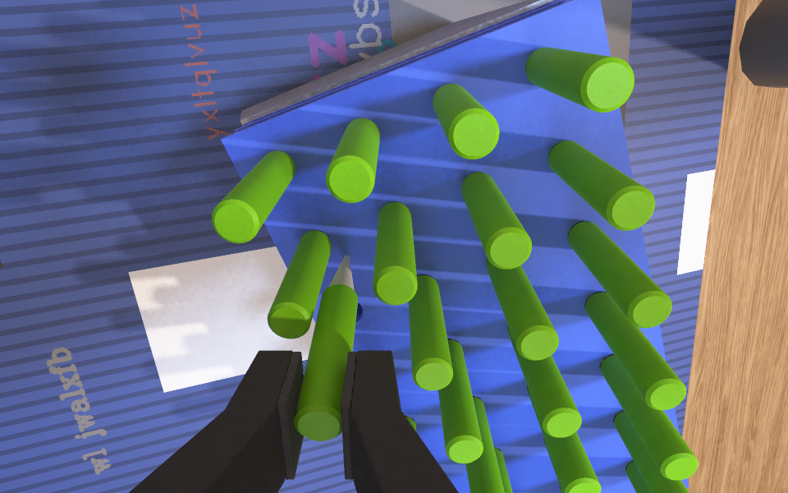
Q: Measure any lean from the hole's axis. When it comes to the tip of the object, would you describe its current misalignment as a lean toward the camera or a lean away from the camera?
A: Toward

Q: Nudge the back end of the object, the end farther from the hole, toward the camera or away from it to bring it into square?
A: Toward the camera

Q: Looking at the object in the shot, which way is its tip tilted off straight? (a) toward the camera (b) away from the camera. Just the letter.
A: a

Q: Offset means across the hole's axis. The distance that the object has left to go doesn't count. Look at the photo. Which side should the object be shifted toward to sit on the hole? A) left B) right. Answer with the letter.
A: B

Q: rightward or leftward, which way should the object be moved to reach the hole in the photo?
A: rightward

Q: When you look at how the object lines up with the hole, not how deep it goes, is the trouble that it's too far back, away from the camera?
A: No
